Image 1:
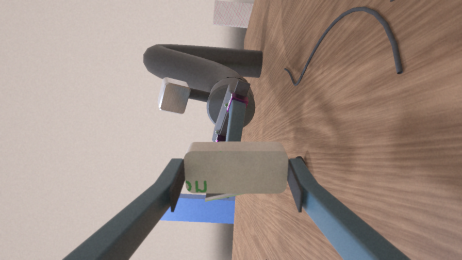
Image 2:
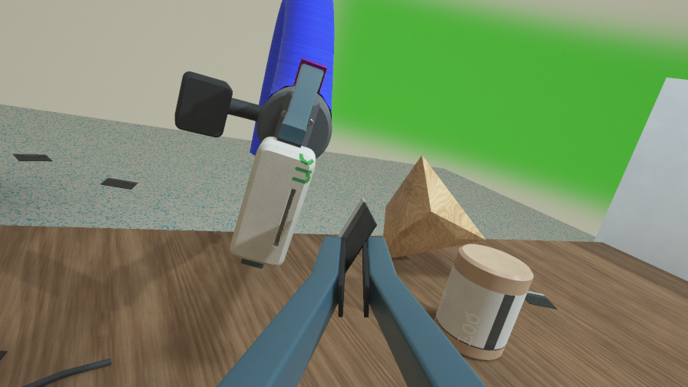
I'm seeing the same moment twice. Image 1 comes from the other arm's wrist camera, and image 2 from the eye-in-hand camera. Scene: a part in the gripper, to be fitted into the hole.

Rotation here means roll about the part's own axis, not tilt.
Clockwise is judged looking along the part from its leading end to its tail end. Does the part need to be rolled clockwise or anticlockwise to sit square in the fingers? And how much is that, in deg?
clockwise, 31°
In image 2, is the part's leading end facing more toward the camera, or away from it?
away
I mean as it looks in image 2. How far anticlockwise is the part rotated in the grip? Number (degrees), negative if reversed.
-31
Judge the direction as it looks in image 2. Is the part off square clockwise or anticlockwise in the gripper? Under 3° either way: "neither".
clockwise
